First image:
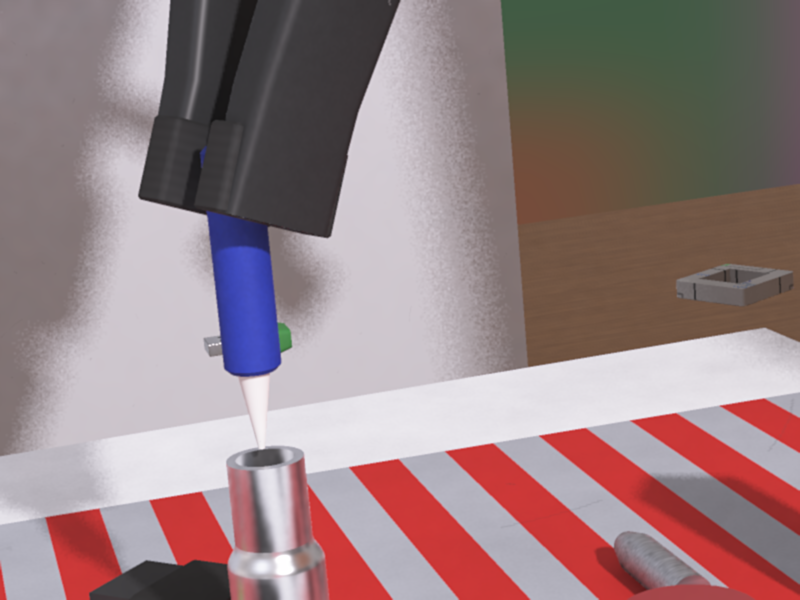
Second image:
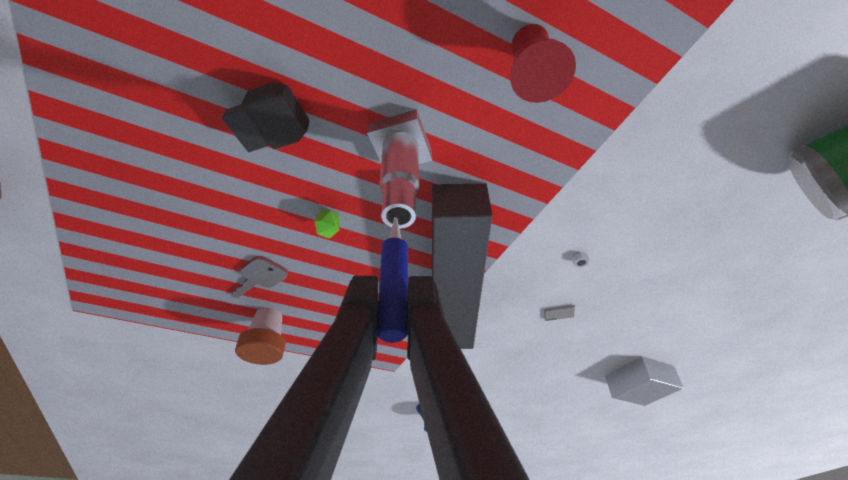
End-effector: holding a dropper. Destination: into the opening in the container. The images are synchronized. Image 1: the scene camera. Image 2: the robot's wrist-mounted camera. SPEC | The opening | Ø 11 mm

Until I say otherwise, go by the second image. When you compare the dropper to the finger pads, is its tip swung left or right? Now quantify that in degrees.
0°
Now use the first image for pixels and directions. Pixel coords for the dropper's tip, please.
(261, 448)
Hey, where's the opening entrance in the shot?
(265, 457)
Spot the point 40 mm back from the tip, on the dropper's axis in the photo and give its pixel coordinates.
(239, 237)
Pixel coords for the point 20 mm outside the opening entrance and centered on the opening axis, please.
(253, 353)
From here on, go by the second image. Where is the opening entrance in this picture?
(398, 216)
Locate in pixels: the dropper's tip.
(395, 218)
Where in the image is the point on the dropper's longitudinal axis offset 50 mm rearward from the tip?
(392, 318)
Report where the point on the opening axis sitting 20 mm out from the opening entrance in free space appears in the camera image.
(397, 251)
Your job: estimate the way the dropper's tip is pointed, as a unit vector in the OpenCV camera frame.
[-0.03, -0.74, 0.67]
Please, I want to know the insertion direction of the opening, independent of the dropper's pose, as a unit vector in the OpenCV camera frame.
[-0.03, -0.74, 0.67]
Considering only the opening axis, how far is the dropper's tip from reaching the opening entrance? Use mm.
1.6 mm
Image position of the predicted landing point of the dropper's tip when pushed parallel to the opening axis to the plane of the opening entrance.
(395, 215)
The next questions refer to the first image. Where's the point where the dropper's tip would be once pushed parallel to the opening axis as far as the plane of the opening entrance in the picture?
(262, 456)
